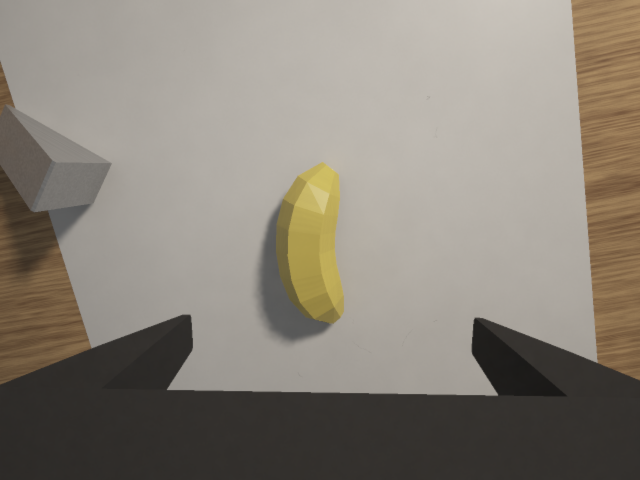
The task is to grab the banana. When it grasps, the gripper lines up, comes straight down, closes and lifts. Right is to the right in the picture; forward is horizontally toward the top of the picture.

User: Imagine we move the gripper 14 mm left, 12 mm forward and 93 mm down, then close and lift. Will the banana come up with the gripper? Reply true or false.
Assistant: true

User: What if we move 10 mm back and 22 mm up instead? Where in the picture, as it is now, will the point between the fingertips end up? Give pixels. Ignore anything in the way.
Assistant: (330, 388)

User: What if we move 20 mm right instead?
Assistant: (384, 333)
